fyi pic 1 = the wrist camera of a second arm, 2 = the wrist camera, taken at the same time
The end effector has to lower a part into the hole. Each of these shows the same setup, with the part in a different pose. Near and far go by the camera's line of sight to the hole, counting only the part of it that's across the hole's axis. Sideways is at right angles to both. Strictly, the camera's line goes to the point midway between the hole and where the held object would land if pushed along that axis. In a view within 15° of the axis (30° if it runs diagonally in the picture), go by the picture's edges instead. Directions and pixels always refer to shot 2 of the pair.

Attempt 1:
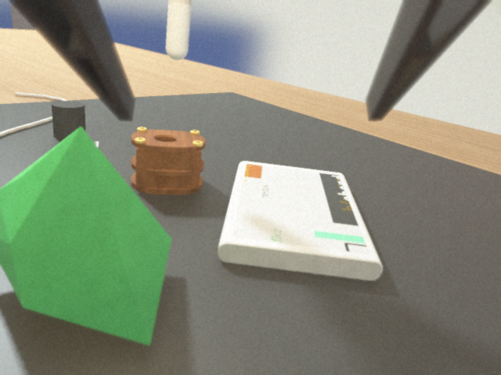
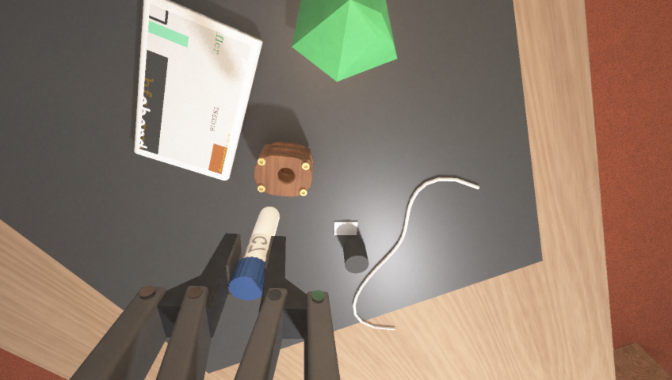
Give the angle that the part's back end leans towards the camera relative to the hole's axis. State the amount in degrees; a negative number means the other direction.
-0.7
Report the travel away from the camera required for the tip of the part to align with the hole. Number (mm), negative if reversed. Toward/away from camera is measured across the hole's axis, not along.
-3.0
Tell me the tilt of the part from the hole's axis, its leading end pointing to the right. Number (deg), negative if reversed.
1.2
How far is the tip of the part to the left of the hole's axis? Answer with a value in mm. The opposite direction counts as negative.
3.4
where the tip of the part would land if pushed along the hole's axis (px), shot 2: (280,178)
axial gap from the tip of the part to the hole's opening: 43.2 mm

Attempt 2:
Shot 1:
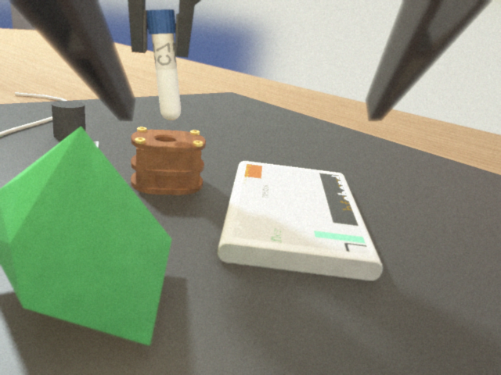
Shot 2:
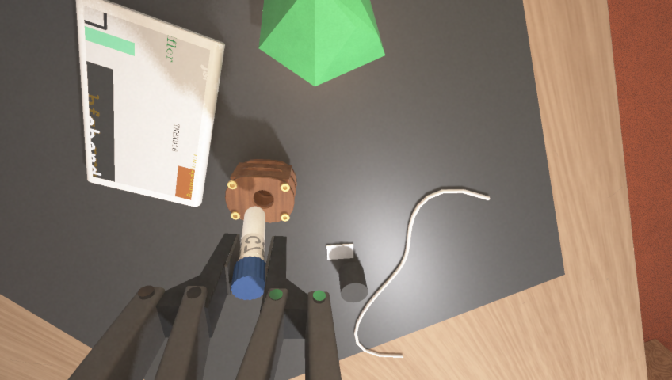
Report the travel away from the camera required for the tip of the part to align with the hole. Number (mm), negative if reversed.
-2.7
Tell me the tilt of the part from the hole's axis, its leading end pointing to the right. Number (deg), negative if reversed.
-8.2
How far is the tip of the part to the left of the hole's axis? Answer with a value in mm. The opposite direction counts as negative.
2.0
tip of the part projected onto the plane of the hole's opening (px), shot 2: (258,201)
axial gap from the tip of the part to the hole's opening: 10.4 mm

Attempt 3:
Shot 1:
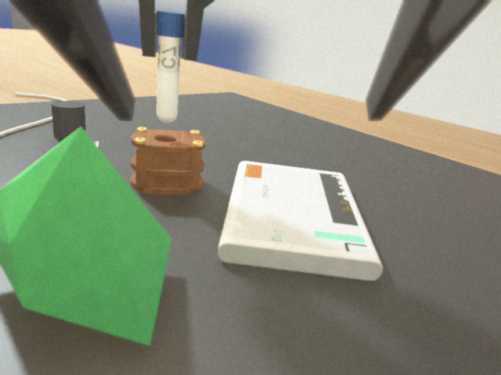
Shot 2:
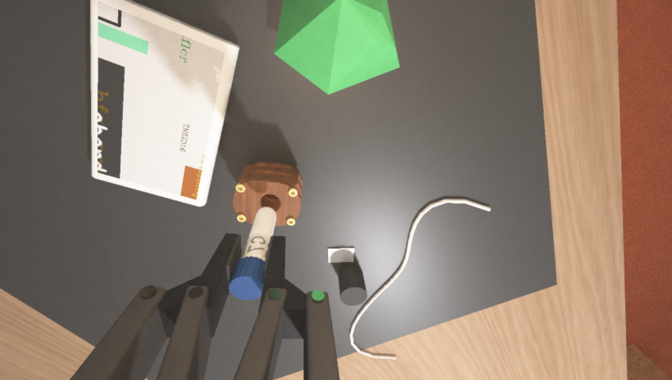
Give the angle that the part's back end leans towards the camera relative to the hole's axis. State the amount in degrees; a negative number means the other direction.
0.0
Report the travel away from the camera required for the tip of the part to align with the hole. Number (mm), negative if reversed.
0.0
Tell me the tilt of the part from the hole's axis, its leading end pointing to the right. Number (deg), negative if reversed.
0.0
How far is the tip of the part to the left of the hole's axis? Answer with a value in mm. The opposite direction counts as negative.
0.0
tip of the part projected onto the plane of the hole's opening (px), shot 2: (269,203)
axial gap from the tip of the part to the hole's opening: 9.1 mm

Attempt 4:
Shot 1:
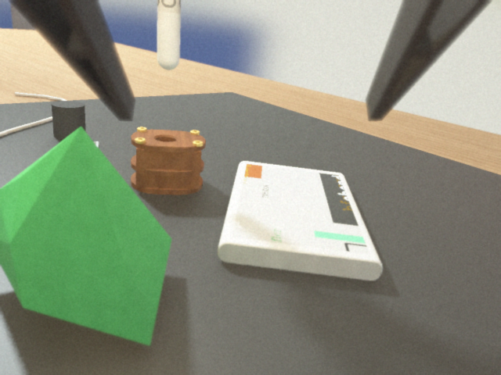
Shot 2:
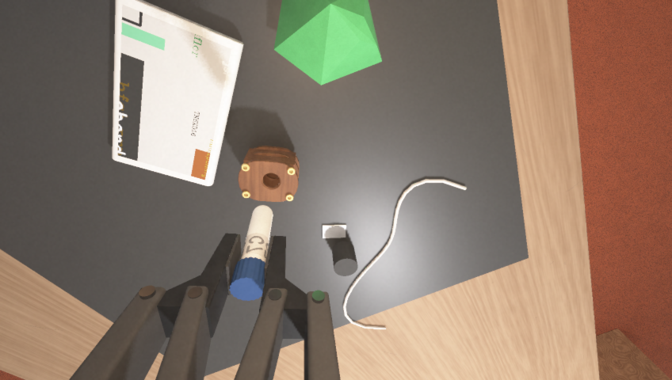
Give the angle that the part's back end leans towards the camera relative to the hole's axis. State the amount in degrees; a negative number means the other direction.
-0.7
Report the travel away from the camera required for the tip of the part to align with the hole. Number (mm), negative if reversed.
1.6
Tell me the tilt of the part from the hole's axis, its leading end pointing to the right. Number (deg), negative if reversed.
-1.4
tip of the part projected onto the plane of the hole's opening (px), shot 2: (271,179)
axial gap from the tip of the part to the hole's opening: 38.2 mm

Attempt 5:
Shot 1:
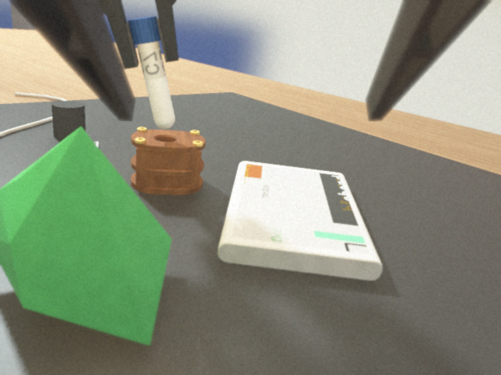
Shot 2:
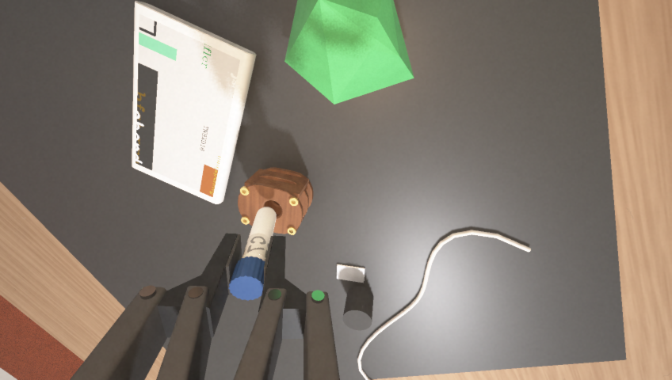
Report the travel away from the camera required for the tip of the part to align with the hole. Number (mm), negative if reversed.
2.4
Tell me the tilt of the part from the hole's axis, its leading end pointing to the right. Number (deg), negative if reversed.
-12.4
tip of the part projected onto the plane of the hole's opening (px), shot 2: (272,205)
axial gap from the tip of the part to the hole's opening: 6.7 mm

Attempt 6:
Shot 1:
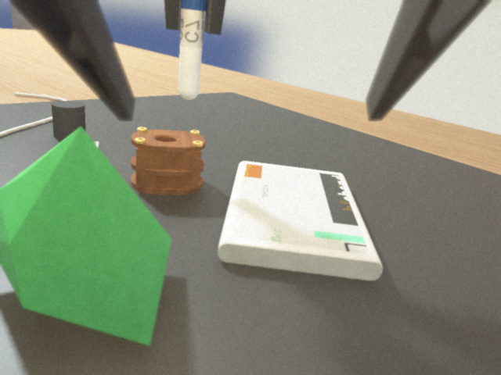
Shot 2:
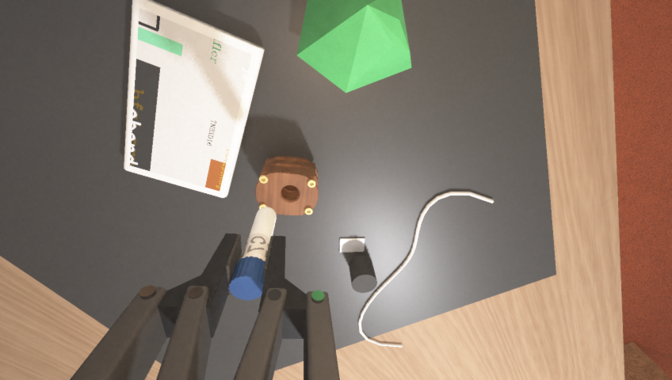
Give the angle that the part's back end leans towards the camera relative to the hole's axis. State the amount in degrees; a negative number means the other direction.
0.0
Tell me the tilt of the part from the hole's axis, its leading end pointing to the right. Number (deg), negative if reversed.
0.0
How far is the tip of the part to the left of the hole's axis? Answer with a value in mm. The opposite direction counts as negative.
11.1
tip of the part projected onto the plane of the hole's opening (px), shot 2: (272,192)
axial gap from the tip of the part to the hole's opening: 23.0 mm
